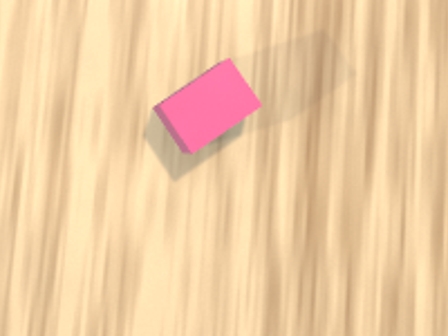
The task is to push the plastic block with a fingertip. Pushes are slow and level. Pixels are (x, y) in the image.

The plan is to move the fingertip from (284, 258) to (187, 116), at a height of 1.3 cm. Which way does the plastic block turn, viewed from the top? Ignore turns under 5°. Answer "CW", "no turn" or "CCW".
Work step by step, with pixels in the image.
In the image, it goes mostly up.
The center of mass is at (205, 106).
The push's line passes left of the center of mass.
Pushing up, left of the center of mass, turns it clockwise.
Answer: CW
